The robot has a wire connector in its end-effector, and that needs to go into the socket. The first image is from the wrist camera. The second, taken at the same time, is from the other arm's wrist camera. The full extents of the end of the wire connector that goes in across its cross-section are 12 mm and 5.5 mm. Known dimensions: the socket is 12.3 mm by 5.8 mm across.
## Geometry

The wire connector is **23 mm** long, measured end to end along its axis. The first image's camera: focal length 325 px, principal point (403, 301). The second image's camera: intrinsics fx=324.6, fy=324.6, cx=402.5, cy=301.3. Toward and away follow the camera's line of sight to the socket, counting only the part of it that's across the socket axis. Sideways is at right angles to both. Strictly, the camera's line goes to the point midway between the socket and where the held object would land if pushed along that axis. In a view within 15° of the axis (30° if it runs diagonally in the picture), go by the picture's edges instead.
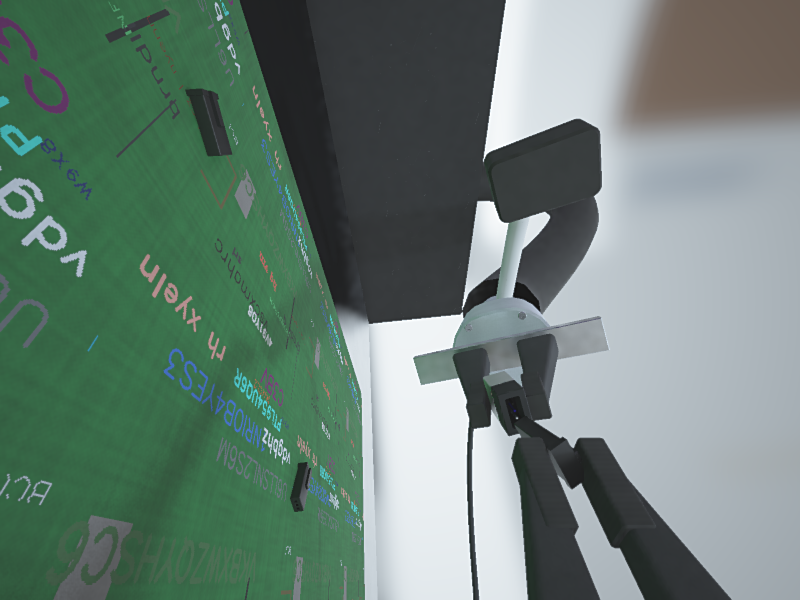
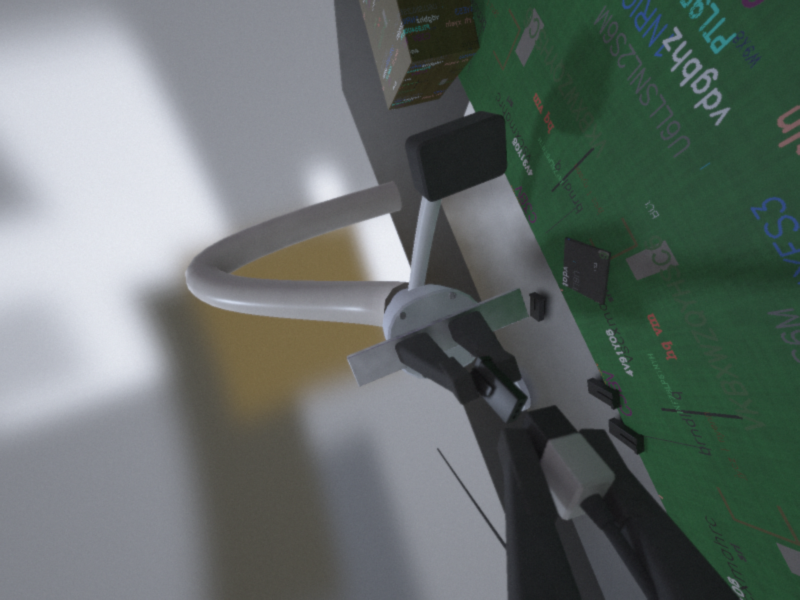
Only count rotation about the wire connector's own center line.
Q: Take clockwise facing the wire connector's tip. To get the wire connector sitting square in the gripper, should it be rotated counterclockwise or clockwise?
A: Counterclockwise

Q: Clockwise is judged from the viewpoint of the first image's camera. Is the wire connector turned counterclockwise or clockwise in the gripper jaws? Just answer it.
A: Counterclockwise
